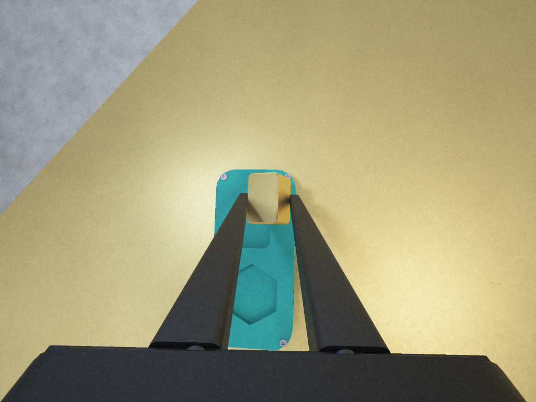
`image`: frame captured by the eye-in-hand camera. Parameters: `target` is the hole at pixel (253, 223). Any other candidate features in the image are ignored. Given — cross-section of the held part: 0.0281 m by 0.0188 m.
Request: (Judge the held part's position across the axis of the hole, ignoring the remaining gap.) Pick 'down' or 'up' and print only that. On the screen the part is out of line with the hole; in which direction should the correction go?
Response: down
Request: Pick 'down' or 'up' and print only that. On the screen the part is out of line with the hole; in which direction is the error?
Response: up
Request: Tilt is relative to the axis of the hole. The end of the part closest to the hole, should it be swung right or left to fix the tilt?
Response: It should be swung left.
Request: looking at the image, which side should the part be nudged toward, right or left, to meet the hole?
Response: left
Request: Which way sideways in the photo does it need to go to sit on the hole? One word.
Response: left
